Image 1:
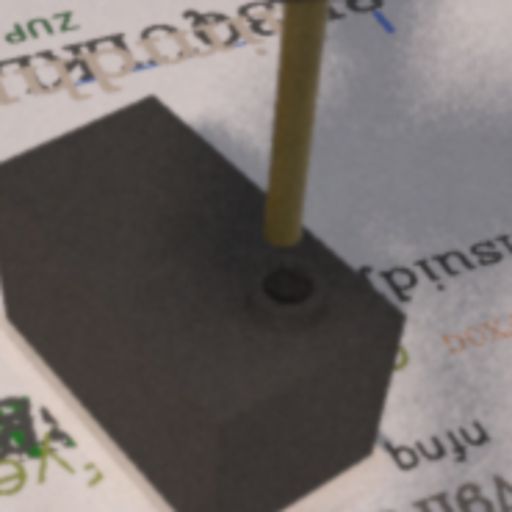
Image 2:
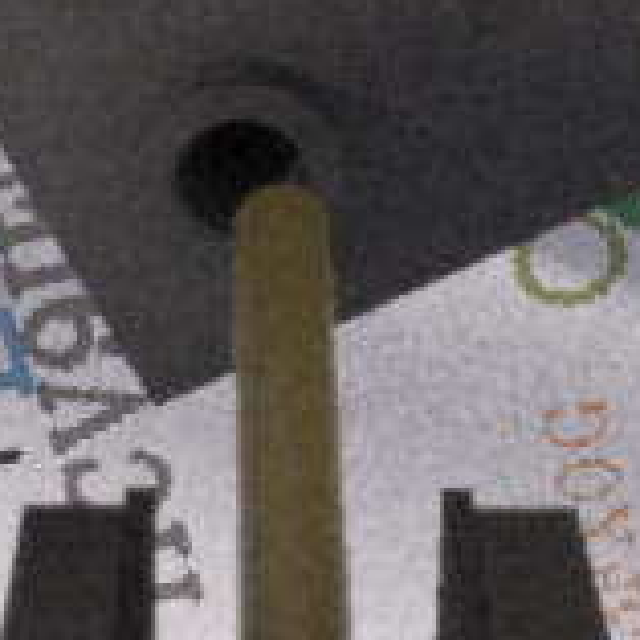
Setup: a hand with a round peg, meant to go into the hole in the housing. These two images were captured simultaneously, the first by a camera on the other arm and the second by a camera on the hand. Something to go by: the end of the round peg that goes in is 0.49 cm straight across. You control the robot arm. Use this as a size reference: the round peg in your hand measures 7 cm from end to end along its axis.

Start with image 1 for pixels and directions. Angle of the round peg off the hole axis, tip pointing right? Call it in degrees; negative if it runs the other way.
0.0
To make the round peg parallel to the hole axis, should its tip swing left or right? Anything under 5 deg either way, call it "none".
none
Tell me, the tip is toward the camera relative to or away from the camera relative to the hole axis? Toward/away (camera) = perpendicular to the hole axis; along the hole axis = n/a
Away
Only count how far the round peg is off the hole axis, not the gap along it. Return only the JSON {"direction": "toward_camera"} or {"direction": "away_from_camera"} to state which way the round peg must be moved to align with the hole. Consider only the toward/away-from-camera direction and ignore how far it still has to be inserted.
{"direction": "toward_camera"}
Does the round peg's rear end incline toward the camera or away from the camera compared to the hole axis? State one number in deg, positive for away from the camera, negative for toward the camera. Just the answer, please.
0.0
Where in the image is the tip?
(282, 236)
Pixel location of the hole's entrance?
(288, 284)
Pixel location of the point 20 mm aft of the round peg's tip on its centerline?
(295, 104)
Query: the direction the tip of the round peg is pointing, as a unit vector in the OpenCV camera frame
[0.00, 0.55, 0.84]
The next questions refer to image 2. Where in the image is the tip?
(281, 222)
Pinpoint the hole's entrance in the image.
(241, 181)
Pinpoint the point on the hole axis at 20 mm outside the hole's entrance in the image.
(243, 361)
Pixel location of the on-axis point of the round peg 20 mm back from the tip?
(287, 414)
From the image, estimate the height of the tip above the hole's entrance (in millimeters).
6.8
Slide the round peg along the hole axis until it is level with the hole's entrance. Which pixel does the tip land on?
(279, 165)
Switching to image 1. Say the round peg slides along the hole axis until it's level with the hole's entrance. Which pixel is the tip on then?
(278, 274)
